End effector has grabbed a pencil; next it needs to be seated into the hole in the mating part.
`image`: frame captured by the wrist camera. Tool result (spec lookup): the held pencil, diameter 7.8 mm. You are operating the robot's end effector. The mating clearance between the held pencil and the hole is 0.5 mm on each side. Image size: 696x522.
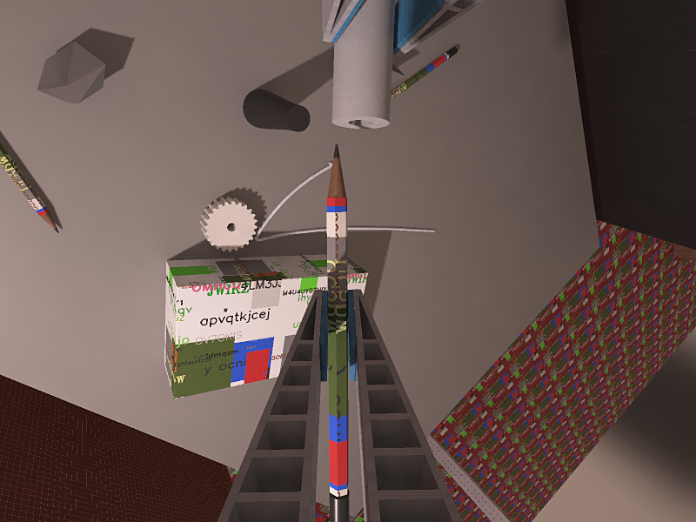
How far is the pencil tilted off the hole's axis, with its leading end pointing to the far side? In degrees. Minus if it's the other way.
-1
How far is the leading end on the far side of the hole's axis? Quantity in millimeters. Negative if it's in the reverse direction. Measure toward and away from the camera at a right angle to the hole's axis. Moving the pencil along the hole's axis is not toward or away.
-7
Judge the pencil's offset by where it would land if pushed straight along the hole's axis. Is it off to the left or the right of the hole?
left
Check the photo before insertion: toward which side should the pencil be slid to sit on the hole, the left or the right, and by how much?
The right, 8 mm
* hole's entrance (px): (360,122)
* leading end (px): (336,144)
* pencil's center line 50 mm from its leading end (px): (337,287)
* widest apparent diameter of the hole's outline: 24 px
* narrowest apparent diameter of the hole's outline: 5 px
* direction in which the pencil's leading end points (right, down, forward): [-0.01, -0.99, -0.13]
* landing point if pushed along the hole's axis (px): (337,117)
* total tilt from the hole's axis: 3 degrees
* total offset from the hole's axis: 11 mm
